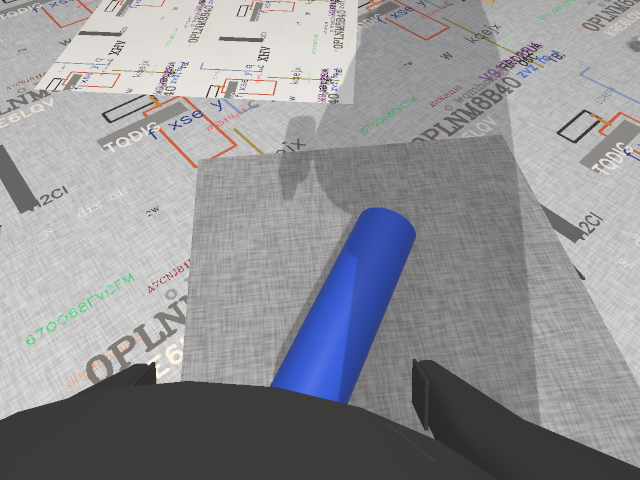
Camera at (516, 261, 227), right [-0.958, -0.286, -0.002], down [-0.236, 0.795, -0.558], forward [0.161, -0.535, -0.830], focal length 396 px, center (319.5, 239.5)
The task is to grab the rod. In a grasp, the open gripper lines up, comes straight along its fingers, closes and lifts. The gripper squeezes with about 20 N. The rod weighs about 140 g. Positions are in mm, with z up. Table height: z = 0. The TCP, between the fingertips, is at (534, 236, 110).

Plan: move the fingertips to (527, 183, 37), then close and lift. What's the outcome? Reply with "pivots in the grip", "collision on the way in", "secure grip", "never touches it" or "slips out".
slips out
